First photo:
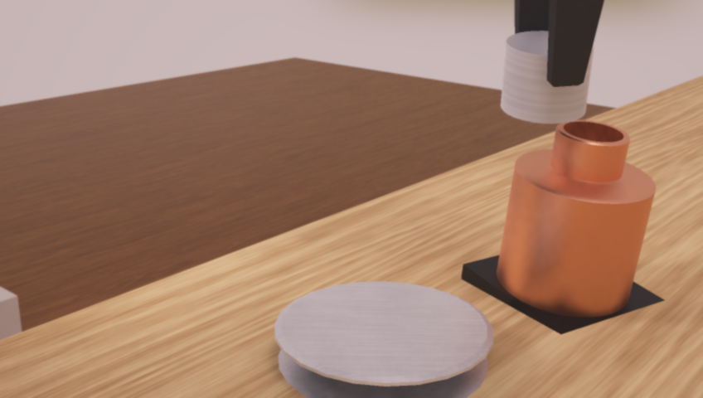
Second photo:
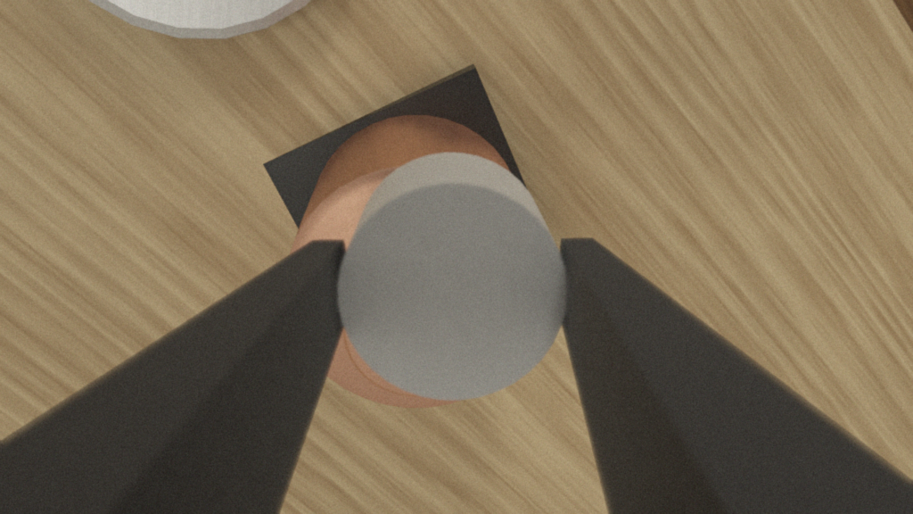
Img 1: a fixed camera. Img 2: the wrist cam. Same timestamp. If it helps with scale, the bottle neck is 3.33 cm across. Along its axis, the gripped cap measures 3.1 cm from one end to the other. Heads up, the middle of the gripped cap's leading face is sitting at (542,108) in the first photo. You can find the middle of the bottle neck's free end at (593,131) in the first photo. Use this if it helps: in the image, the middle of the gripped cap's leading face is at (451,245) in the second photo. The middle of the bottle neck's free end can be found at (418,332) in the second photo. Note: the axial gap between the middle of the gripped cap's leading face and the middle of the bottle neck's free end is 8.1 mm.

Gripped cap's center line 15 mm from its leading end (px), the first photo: (546,77)
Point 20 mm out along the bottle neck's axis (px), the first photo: (602,89)
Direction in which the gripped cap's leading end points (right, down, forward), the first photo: [0.00, 0.89, 0.46]
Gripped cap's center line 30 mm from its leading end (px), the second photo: (452,294)
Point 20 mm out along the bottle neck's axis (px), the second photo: (418,377)
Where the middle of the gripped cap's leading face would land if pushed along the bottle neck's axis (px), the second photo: (449,232)
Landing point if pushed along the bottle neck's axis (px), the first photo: (539,124)
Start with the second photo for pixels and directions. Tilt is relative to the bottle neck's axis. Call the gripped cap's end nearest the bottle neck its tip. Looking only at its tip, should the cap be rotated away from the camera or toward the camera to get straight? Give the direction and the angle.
Toward the camera, 5°
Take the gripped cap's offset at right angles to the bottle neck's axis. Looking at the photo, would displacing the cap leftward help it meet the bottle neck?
Yes
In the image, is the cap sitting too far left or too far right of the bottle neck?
Right
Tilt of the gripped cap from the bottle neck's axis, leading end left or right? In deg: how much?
Right, 2°
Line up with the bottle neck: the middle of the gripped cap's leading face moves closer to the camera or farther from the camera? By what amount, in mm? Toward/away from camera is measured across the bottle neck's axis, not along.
Farther, 23 mm
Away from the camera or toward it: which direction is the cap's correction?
Away from the camera.
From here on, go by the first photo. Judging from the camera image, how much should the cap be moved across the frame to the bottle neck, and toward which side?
24 mm toward the right
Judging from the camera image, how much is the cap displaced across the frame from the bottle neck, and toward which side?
24 mm toward the left
